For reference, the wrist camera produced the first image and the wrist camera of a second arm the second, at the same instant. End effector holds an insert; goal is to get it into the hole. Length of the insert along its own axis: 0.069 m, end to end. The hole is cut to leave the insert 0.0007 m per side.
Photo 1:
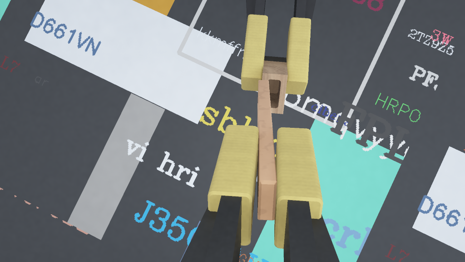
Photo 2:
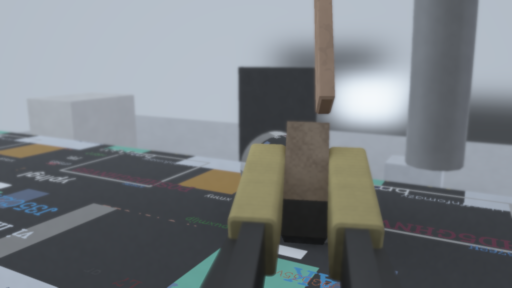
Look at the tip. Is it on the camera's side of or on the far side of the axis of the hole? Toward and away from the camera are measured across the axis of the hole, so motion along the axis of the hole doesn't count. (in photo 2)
camera's side

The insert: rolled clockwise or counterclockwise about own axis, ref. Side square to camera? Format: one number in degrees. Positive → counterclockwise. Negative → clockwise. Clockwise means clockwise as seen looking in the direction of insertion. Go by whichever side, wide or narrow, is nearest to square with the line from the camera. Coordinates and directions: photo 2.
6

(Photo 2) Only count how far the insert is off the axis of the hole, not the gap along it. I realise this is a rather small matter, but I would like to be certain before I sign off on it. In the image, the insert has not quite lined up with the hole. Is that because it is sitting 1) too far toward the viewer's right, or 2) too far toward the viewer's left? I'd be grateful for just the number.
1

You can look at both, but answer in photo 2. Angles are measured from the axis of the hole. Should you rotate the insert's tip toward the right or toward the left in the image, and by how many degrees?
Toward the left, 3°

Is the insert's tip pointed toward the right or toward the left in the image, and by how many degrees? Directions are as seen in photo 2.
Toward the right, 3°
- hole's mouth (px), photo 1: [273, 94]
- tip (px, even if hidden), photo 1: [263, 92]
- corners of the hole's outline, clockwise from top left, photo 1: [267, 79], [281, 80], [278, 108], [265, 107]
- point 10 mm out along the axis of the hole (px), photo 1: [272, 103]
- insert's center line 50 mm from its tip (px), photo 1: [265, 158]
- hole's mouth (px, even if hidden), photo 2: [307, 133]
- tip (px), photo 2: [325, 107]
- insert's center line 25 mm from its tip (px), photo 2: [323, 21]
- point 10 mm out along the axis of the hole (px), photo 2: [309, 97]
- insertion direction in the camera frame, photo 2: [-0.07, 0.95, -0.30]
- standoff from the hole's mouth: 6.4 mm
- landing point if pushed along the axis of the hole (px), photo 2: [324, 131]
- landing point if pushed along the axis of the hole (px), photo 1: [263, 87]
